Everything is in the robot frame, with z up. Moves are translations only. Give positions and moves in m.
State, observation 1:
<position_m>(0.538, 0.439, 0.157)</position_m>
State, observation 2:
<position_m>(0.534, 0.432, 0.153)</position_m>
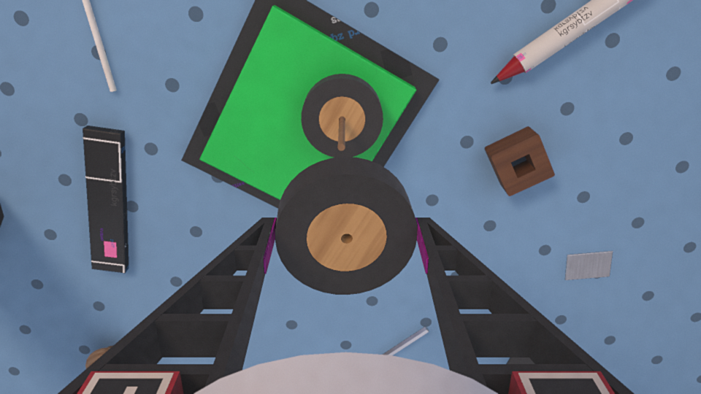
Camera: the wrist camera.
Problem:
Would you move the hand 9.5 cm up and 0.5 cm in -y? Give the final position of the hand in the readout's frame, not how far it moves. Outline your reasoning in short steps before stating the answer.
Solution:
Now at (0.534, 0.432, 0.153)
Move by (0.000, -0.005, 0.095)
x: 0.534 + 0.000 = 0.534
y: 0.432 - 0.005 = 0.427
z: 0.153 + 0.095 = 0.248
=> (0.534, 0.427, 0.248)
